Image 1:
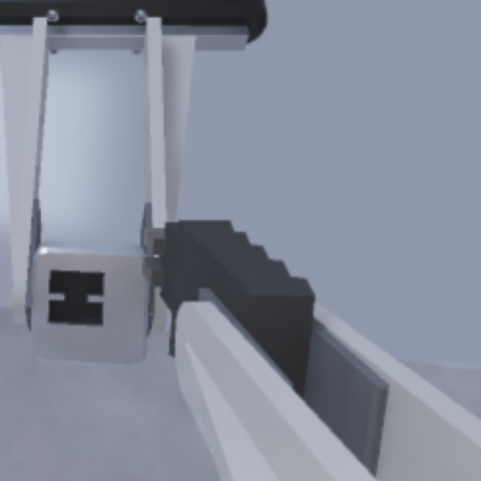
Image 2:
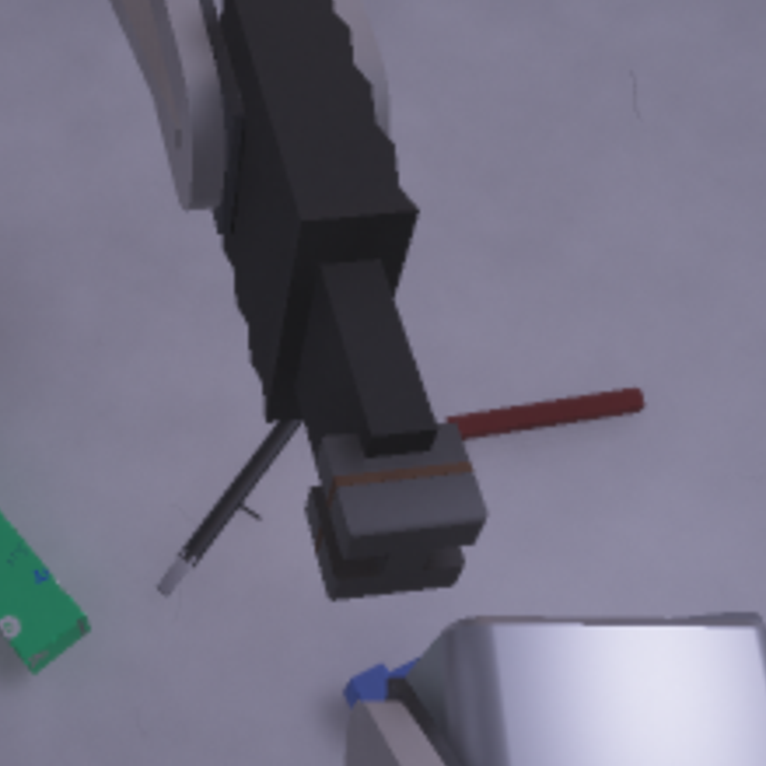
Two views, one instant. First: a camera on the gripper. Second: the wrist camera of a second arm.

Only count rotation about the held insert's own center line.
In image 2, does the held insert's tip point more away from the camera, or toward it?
Toward
